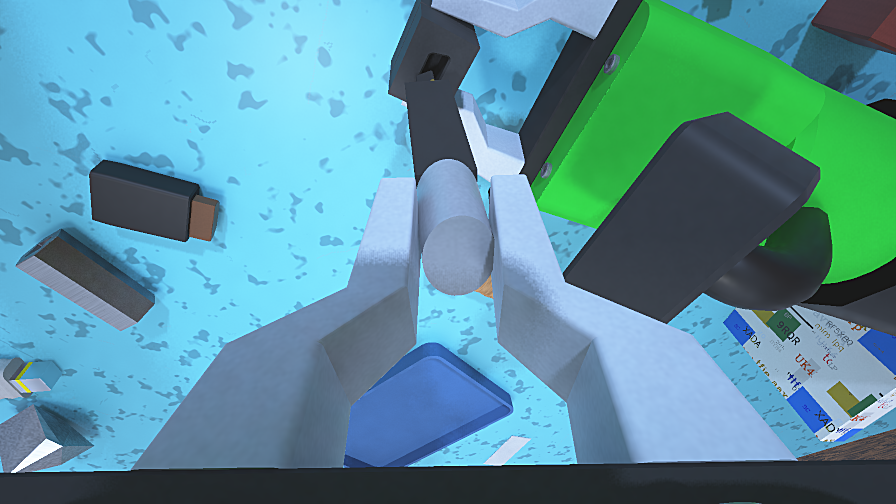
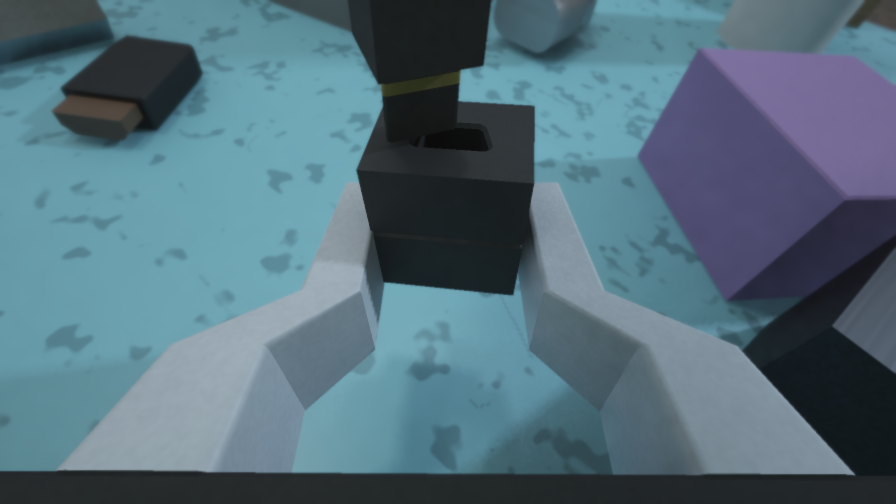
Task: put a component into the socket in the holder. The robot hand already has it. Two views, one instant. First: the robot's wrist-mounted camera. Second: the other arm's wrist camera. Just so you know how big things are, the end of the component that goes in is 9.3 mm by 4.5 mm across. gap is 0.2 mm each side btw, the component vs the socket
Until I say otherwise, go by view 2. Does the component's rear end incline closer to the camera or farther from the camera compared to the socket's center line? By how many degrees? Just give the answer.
Closer, 3 degrees

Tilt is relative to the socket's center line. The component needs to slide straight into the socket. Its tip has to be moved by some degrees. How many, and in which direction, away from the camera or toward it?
3 degrees, toward the camera.

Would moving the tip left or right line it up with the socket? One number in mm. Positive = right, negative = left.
4.4

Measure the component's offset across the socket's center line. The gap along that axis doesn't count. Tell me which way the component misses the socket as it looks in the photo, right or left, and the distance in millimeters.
Left, 4.4 millimeters

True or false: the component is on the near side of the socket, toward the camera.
False

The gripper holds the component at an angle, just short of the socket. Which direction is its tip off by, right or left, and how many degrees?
Left, 3 degrees

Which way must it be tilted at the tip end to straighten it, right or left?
right

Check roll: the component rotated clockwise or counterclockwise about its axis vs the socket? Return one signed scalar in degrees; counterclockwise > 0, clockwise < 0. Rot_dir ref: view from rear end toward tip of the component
29

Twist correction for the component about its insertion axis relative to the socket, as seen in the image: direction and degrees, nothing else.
clockwise 29°

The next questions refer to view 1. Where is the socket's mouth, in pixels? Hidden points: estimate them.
[432, 71]

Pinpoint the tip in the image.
[425, 88]

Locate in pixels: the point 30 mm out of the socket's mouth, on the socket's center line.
[437, 131]

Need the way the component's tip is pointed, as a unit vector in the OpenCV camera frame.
[-0.12, -0.68, 0.73]

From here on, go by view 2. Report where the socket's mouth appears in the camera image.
[452, 135]

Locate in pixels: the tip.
[417, 125]

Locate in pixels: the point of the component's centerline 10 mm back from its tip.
[416, 48]

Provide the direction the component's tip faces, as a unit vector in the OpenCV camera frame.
[-0.04, 0.60, 0.80]

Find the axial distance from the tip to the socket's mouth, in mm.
1.0 mm

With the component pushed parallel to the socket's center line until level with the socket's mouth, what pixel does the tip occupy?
[418, 132]

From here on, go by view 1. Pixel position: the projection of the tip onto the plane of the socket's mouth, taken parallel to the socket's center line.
[424, 86]
